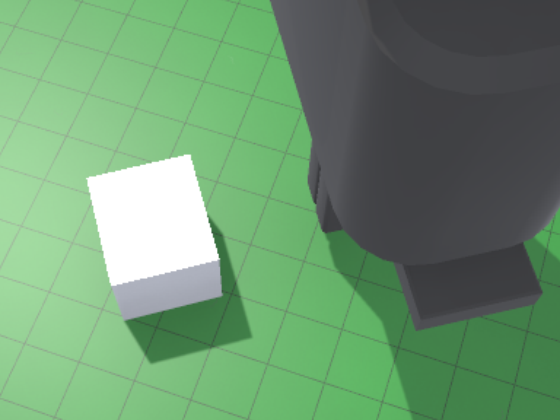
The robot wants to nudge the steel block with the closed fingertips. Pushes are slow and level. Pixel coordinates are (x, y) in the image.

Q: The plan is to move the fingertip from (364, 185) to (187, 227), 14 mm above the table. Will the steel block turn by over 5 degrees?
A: No
